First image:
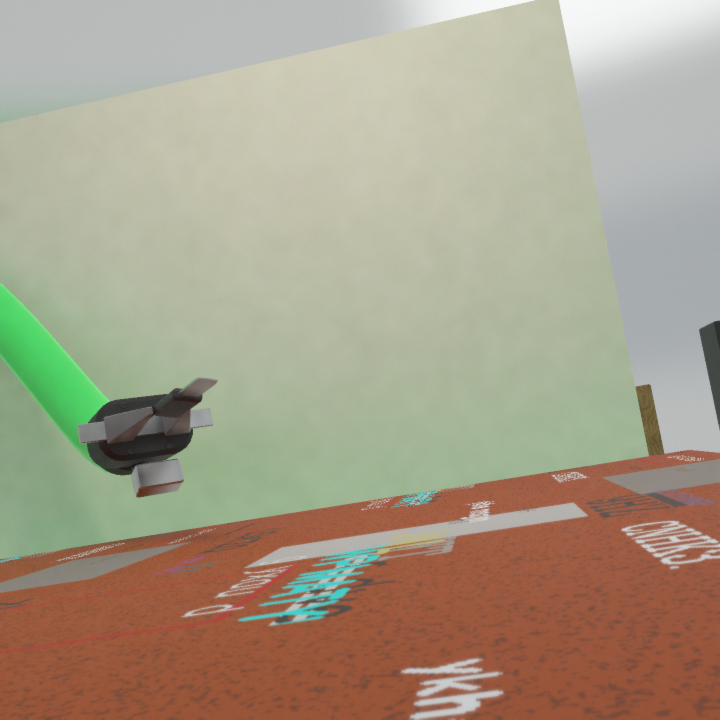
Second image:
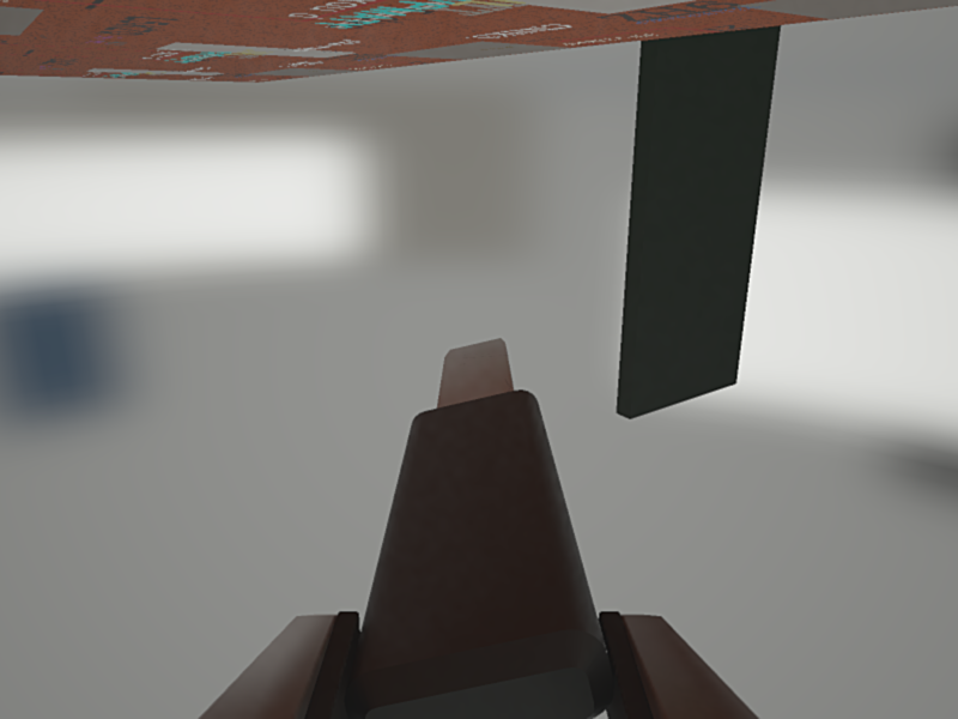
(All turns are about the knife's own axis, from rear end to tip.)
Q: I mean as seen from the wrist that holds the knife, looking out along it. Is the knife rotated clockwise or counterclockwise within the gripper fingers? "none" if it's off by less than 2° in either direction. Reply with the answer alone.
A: Counterclockwise
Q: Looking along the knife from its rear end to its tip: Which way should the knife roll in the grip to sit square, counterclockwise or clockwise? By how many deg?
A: 13° clockwise
